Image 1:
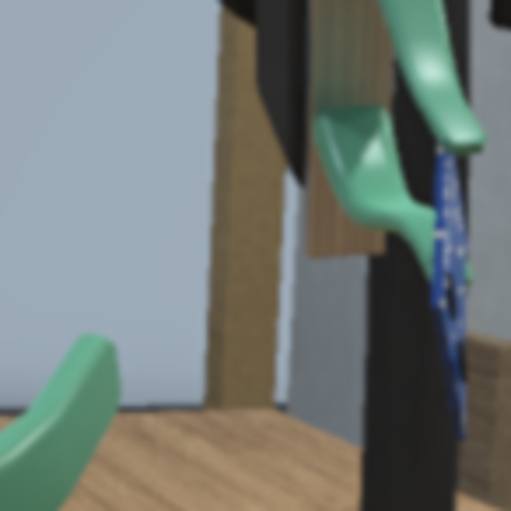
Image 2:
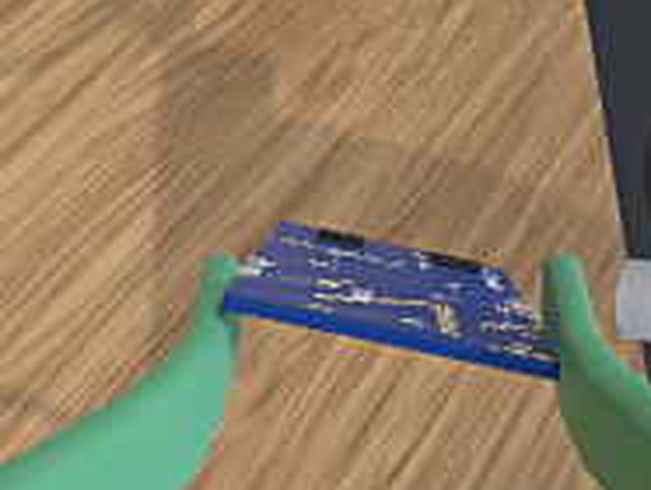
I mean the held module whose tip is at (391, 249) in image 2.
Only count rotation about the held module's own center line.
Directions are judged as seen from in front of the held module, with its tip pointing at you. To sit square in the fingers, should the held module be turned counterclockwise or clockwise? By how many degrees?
Clockwise, 12.2 degrees
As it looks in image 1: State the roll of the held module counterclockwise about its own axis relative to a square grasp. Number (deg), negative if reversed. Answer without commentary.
12.2
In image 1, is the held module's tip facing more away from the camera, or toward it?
Toward
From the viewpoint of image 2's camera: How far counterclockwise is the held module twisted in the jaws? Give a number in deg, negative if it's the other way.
-12.2
